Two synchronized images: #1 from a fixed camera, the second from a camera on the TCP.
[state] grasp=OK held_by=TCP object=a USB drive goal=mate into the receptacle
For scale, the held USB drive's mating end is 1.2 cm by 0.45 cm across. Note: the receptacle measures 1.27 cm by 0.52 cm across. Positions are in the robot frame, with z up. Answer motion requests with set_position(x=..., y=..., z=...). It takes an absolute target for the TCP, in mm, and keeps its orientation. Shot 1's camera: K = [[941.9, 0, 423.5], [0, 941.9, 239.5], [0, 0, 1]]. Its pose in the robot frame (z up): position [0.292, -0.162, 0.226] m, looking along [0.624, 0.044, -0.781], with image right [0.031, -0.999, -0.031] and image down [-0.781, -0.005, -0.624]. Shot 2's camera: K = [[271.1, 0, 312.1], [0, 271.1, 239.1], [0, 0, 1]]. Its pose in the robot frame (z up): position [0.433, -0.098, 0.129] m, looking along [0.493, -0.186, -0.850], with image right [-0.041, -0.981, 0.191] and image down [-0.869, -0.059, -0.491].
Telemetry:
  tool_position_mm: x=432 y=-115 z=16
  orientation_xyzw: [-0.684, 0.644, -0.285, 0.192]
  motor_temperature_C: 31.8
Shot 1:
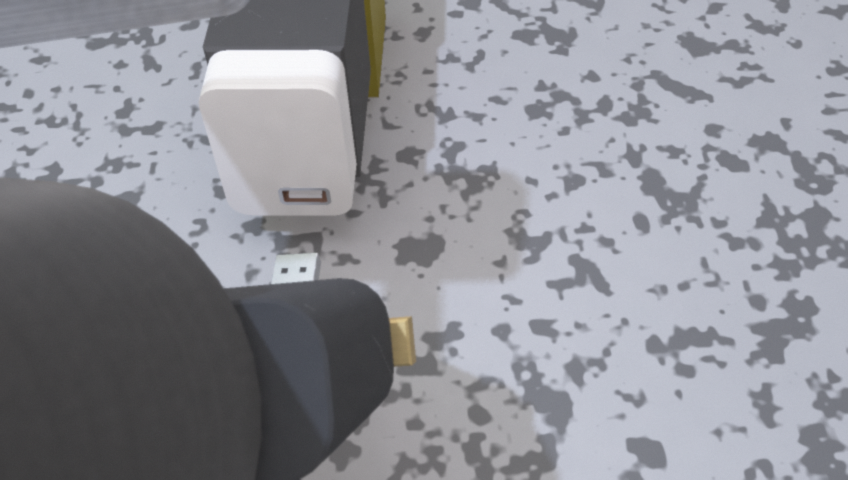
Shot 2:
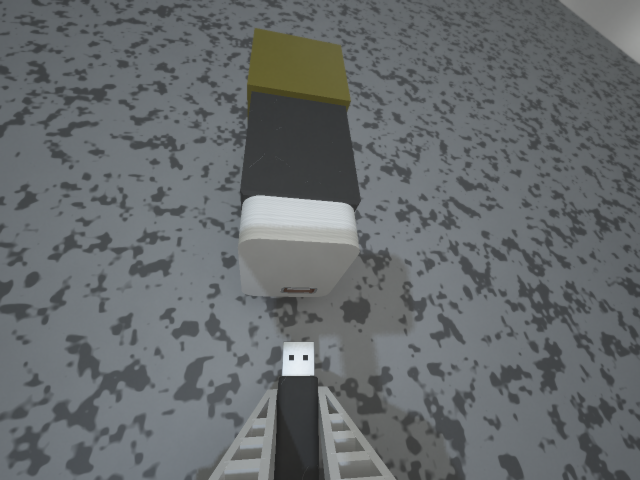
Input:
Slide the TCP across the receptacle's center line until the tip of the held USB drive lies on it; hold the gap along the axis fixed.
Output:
set_position(x=432, y=-115, z=20)
